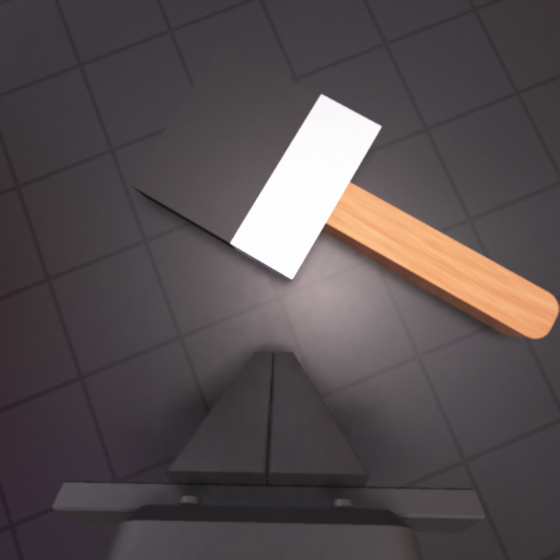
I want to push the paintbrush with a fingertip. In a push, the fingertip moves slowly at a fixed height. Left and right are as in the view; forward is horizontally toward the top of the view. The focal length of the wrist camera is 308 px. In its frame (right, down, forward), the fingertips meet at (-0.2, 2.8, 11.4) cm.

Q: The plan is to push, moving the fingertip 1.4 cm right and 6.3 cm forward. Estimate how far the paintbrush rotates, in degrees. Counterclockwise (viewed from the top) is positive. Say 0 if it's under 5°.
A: 0

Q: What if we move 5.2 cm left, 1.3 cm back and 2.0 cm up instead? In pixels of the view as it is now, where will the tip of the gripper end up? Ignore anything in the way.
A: (100, 409)
